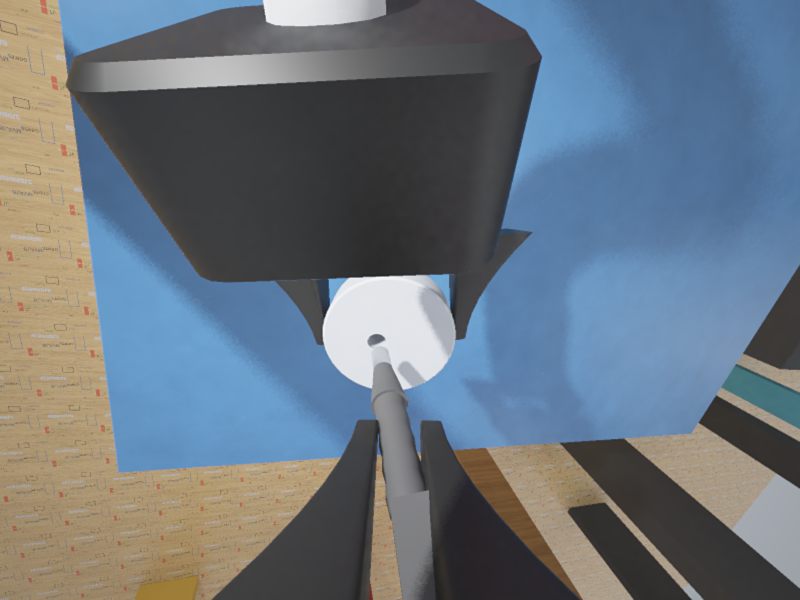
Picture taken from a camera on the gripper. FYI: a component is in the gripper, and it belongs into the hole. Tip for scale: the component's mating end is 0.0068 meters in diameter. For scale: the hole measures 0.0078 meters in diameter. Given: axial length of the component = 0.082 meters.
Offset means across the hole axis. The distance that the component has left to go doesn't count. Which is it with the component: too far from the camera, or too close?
Too close to the camera, 2.6 mm.
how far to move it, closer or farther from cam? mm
farther, 2.6 mm
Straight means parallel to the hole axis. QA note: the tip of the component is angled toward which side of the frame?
Left
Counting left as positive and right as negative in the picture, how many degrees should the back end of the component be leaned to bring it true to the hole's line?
9.7°
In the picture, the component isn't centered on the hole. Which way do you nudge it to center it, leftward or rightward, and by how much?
Leftward, 1.7 mm
